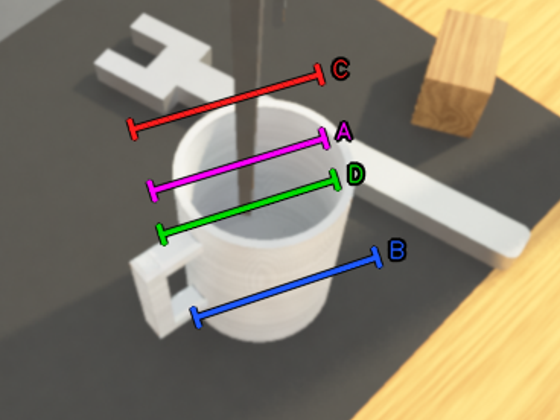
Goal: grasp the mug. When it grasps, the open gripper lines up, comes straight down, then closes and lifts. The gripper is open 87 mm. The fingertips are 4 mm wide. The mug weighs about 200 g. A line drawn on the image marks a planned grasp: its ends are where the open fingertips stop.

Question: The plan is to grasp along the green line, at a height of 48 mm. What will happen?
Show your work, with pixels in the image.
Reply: Open fingertips: [161, 234] and [335, 179]
Way in: clear.
The fingers overlap it by 40 mm from their tips.
Width at the pads: 70 mm
Once gripped, the pads press on it about 5° from head-on.
Weight: about 200 g
Center of mass: [250, 244], 14 mm horizontally from the middle of where it's gripped
The pads can hold that.
Answer: It's held firmly, and lifts cleanly.
